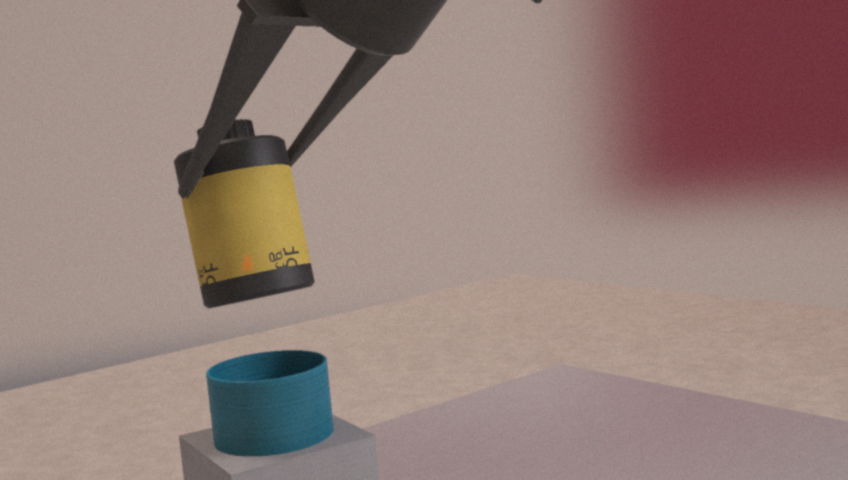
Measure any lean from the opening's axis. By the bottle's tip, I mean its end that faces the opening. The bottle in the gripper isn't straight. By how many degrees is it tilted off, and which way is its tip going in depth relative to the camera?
10°, tip toward the camera
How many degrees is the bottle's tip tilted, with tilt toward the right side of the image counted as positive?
6°
